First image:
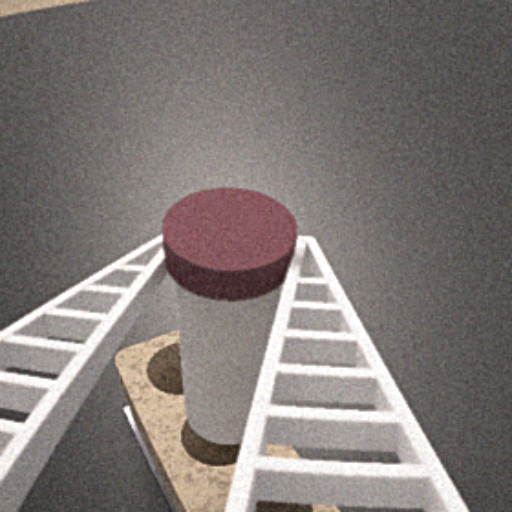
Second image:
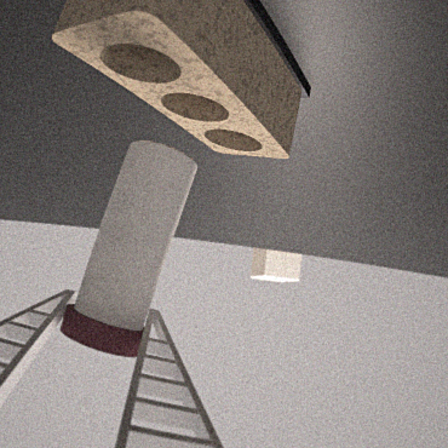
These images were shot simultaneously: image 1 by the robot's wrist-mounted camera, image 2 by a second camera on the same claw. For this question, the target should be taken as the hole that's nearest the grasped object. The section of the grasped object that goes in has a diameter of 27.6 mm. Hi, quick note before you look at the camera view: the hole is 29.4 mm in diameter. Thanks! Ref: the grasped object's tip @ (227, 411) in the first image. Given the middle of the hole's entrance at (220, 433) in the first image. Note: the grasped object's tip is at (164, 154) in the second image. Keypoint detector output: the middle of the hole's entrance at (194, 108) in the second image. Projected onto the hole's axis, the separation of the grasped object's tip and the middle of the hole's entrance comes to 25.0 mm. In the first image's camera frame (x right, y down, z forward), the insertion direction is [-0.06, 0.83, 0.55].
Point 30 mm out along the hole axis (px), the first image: (210, 380)
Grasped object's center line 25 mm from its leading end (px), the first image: (227, 362)
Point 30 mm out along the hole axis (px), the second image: (177, 174)
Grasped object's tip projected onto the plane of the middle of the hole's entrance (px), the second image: (179, 97)
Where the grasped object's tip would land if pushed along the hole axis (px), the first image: (234, 453)
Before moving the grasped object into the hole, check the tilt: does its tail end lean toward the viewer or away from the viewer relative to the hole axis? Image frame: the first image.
Toward
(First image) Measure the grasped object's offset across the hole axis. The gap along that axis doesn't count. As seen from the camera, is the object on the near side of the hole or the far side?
near
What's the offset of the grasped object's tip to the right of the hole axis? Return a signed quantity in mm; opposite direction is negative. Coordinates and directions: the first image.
+3.9
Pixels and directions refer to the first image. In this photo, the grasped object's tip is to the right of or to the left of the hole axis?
Right
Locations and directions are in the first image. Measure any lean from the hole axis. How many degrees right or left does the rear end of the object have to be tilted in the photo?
5° left.
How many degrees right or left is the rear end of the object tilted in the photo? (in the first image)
5° right.
